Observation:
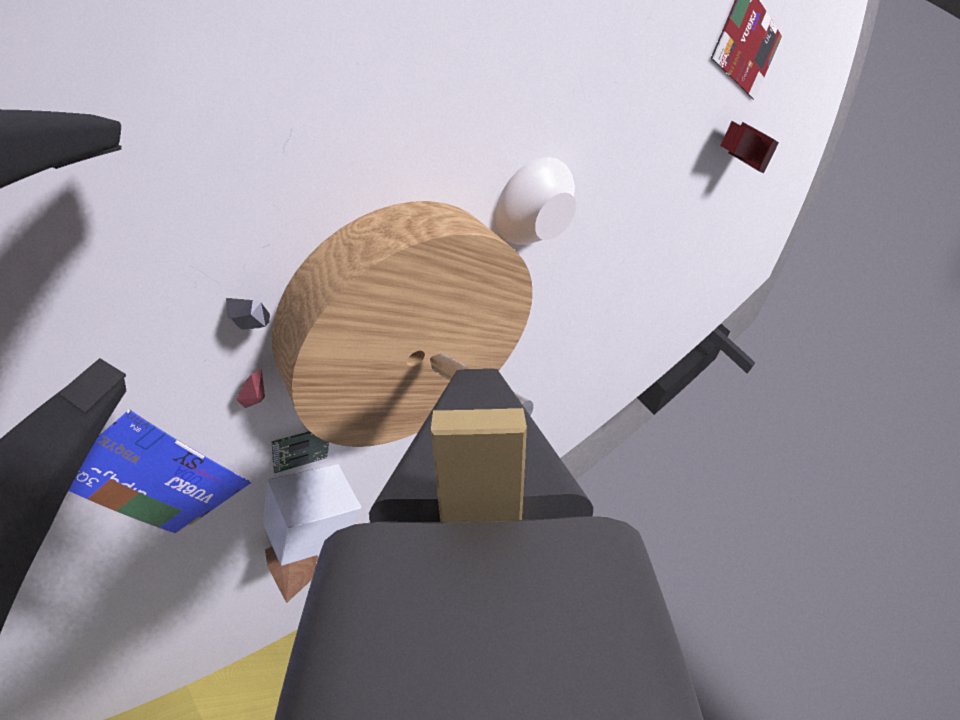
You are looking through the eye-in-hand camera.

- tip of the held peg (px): (432,359)
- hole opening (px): (415,358)
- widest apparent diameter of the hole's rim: 21 px
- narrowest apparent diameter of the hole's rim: 12 px
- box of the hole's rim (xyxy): [406, 350, 424, 366]
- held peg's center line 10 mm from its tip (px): (445,366)
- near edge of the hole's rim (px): (412,353)
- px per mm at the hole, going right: 2.2
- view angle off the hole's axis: 55°
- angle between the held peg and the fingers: 40°
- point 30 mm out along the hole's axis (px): (450,405)
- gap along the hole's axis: 4.6 mm
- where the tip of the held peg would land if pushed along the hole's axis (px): (427,352)
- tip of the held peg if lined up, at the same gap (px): (420,365)

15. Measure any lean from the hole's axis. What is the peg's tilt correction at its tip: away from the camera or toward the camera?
The tip needs 17° toward the camera.

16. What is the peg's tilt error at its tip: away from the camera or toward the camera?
The tip is off by 17° away from the camera.

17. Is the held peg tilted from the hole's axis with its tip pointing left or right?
left

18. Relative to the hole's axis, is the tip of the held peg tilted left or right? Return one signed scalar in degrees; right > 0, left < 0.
-14
